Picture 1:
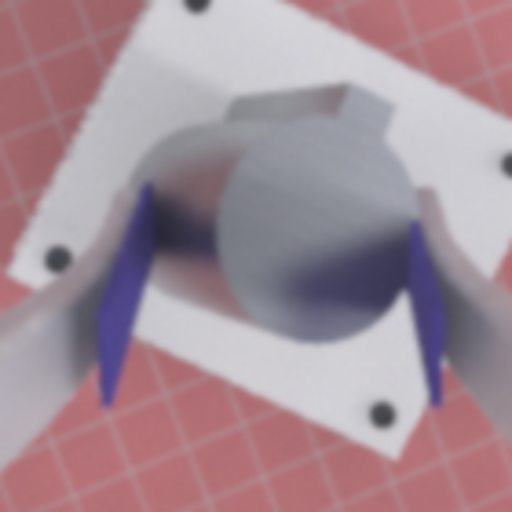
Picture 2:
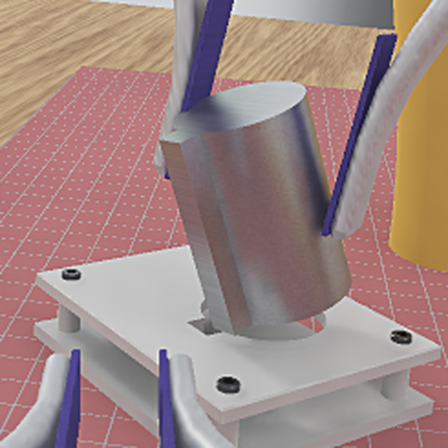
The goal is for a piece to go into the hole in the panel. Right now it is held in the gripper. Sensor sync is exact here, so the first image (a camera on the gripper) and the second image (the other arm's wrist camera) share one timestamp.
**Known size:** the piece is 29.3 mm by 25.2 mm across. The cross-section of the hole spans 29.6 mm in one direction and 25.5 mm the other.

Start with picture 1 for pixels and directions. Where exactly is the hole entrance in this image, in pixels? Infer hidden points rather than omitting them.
(244, 222)
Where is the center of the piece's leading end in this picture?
(208, 213)
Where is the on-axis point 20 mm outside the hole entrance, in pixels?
(258, 263)
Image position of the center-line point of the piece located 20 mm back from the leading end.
(260, 220)
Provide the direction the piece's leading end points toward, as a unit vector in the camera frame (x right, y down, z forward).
[-0.39, 0.15, 0.91]
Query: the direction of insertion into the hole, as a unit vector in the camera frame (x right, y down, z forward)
[-0.13, -0.05, 0.99]
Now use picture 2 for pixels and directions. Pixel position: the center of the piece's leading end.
(287, 291)
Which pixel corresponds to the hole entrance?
(263, 313)
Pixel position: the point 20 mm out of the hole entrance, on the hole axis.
(272, 220)
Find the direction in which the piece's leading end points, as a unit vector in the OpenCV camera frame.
[0.27, 0.91, 0.30]
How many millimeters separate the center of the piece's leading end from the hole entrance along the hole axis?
7.5 mm
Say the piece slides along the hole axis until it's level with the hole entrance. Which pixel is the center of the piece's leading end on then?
(284, 326)
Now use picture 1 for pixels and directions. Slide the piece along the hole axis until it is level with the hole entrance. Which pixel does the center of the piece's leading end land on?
(204, 200)
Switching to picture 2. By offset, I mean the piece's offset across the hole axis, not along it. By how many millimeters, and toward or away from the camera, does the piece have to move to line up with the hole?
5.3 mm away from the camera.
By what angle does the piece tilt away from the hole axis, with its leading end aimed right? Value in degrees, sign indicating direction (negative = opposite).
18.6
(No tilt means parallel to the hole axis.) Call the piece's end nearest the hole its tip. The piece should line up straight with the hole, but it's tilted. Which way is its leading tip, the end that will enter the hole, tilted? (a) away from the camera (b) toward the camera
a
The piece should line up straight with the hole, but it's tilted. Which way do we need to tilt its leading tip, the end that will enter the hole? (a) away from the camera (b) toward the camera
b
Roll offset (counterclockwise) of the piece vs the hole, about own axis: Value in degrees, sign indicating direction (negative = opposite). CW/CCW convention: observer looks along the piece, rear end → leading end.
1.3
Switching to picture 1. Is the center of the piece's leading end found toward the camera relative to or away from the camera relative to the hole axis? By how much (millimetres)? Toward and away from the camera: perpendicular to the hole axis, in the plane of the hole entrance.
5.0 mm toward
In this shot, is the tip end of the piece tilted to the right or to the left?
It's tilted to the left.
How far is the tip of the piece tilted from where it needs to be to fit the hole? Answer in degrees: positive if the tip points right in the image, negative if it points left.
-18.2°
